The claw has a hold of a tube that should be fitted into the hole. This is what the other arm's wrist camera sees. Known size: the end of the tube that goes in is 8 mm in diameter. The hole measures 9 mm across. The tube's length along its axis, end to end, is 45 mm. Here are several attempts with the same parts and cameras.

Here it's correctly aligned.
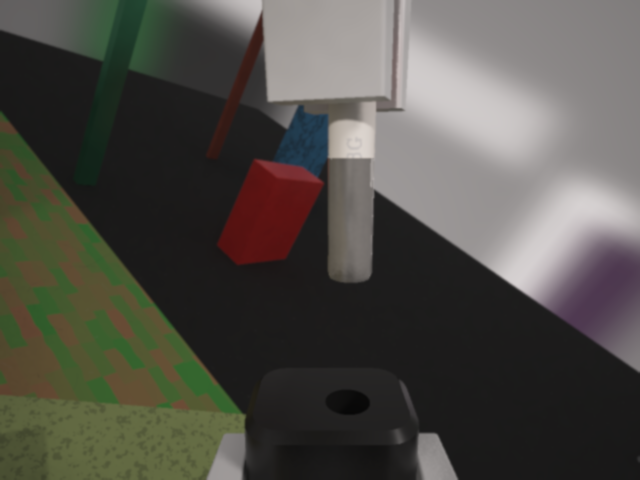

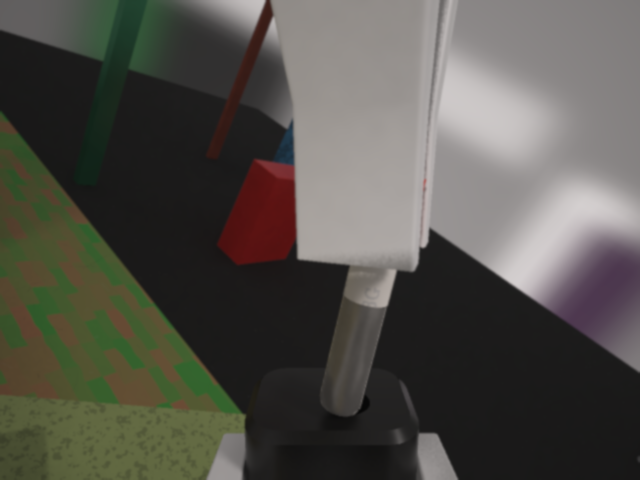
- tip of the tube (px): [339, 404]
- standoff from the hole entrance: 2 mm

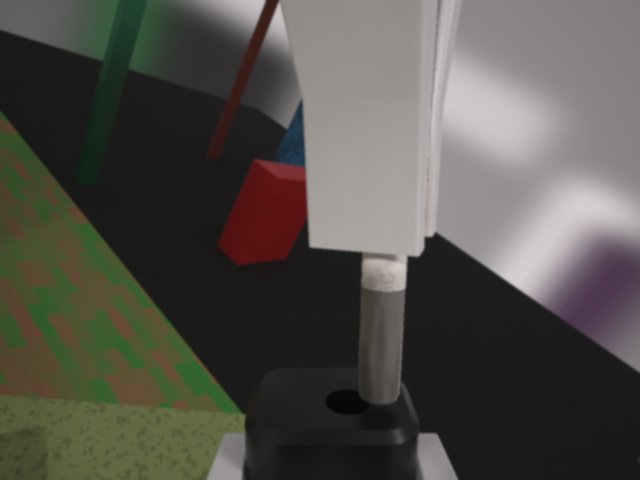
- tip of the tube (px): [378, 394]
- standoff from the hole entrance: 3 mm

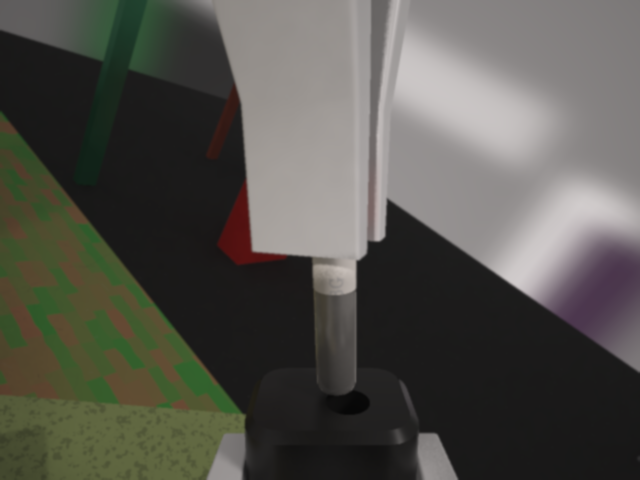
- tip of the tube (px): [336, 384]
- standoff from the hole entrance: 2 mm

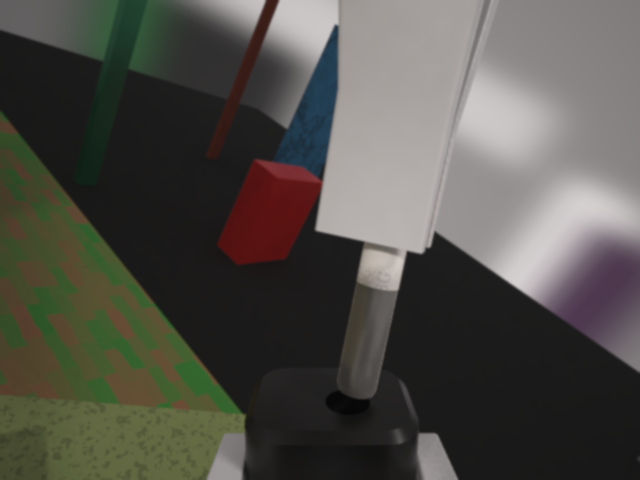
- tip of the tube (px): [355, 389]
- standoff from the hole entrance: 2 mm
